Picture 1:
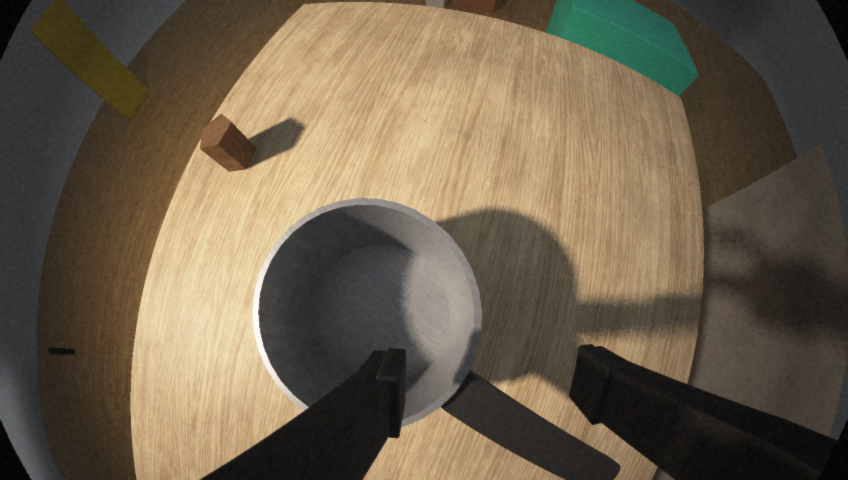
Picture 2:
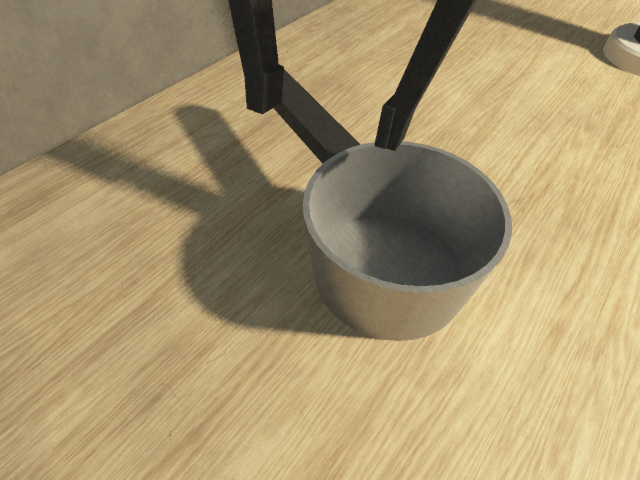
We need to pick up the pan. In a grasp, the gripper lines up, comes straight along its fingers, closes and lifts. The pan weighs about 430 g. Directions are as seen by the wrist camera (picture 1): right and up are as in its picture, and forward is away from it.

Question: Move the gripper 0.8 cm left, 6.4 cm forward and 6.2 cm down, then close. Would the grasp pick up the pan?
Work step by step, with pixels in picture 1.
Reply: Open fingertips: (401, 414) and (502, 414)
Their height above the table: 0.7 cm
Way in: a finger hits the pan at (542, 467).
Answer: No

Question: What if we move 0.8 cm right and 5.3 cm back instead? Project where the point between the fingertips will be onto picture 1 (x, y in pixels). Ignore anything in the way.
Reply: (577, 471)

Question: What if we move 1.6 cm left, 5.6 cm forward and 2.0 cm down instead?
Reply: (441, 365)

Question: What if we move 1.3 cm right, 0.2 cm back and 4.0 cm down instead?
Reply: (516, 454)

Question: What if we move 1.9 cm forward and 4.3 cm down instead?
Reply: (478, 435)
